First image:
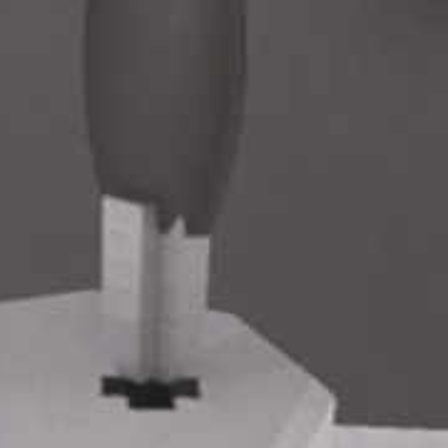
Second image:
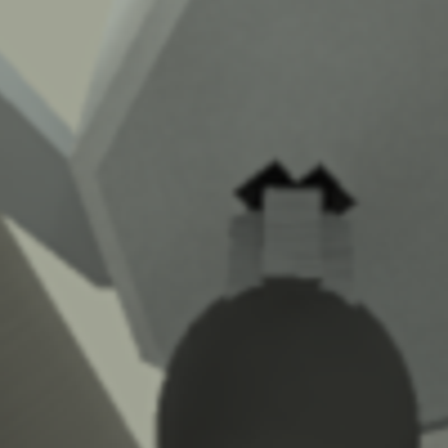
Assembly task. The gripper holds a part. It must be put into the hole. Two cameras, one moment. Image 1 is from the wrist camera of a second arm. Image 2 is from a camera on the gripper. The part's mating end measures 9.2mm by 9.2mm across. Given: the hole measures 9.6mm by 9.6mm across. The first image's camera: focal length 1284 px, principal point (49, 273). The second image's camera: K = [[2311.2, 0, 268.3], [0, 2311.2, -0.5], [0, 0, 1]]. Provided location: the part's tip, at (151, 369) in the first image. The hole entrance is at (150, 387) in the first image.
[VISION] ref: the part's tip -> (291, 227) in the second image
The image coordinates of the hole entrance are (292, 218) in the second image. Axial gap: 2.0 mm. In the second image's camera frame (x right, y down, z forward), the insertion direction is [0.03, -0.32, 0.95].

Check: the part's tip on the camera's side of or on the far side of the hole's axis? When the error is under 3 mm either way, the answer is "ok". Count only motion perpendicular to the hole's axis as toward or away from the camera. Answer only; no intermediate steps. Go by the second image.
ok
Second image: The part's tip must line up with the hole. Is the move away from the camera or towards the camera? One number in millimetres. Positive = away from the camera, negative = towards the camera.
+0.1
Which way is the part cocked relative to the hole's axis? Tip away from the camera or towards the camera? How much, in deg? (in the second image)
1° towards
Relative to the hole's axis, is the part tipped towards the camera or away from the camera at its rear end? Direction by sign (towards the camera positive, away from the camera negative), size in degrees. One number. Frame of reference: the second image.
-1
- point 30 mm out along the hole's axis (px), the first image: (160, 82)
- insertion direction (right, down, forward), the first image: [0.00, 0.93, 0.37]
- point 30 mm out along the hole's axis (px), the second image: (285, 402)
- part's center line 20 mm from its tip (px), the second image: (289, 348)
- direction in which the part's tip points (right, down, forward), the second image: [0.02, -0.33, 0.94]
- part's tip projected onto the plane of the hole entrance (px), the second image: (291, 216)
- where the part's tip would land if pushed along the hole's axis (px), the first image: (150, 388)
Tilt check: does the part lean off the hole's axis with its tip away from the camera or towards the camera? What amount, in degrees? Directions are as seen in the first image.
1° towards
